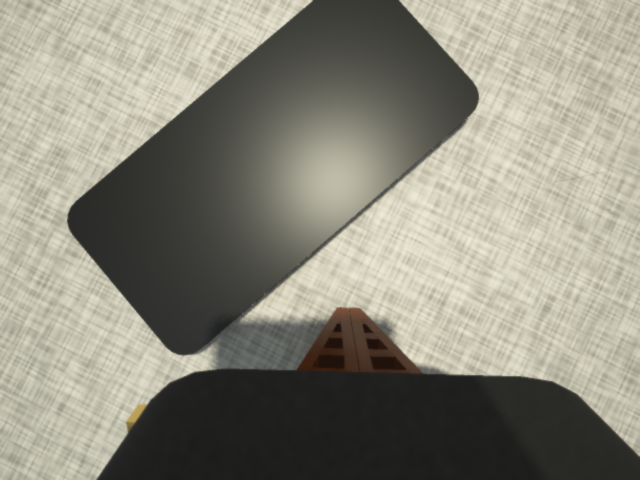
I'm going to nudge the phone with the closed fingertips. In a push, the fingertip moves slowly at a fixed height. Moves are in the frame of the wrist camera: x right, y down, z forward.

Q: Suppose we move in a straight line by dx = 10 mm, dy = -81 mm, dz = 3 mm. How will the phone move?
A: It slides, and turns counterclockwise by about 20° (seen from above).

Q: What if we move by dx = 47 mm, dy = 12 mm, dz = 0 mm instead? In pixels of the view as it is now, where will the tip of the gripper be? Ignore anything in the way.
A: (471, 355)

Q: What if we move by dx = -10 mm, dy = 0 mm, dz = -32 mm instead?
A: (320, 350)
